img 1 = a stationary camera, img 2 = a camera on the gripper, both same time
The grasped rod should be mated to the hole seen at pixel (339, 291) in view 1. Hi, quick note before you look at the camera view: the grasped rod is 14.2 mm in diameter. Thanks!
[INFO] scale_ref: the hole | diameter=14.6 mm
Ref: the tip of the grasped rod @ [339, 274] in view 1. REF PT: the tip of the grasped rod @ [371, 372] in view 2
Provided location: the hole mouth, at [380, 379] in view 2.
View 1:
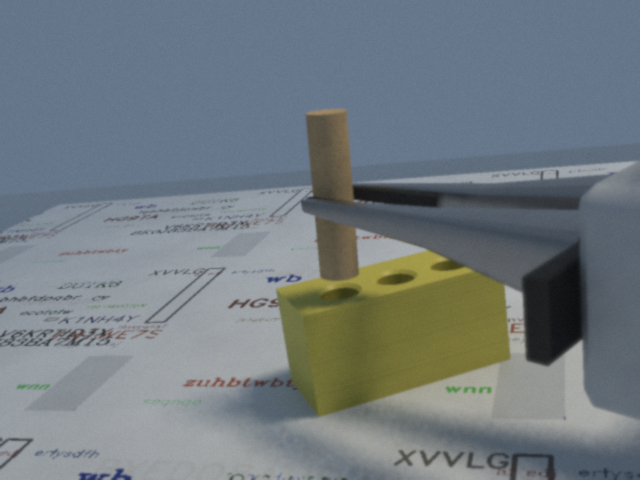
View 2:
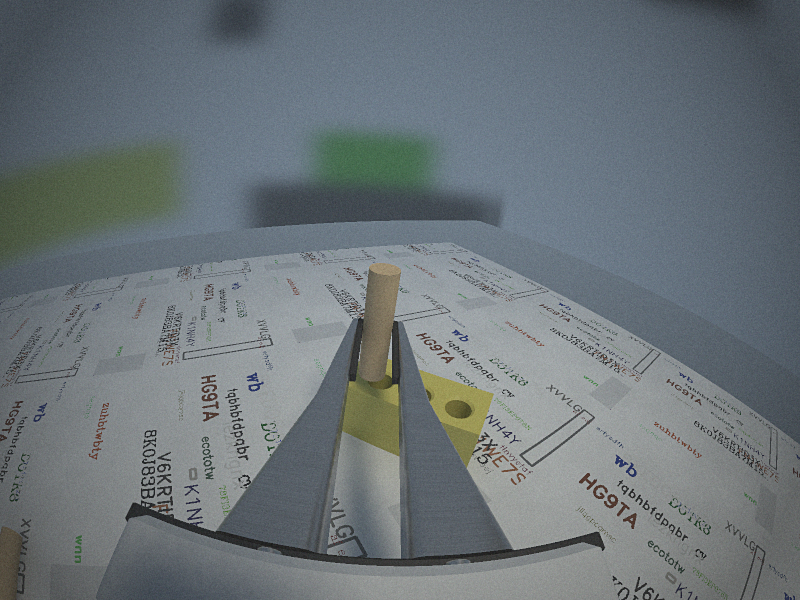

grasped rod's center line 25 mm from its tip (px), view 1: [334, 207]
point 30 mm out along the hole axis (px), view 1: [328, 214]
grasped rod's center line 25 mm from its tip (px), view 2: [376, 333]
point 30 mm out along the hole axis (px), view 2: [384, 333]
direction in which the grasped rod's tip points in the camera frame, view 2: [-0.13, 0.89, 0.44]
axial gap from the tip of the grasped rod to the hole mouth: 10 mm
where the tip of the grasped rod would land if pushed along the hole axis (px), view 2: [371, 386]
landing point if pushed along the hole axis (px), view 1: [343, 298]

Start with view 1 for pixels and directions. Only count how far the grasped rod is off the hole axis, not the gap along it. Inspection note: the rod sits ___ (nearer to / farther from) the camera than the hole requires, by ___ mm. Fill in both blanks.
Nearer to, 8 mm

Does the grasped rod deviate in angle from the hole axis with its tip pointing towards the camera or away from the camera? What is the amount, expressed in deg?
0°

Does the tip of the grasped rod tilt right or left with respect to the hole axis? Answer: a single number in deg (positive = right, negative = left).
-3

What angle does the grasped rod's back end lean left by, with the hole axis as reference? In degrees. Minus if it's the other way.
-3

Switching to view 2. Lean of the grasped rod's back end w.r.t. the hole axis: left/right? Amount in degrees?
3° right

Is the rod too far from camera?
No

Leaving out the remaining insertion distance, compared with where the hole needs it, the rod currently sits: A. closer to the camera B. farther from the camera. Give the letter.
A
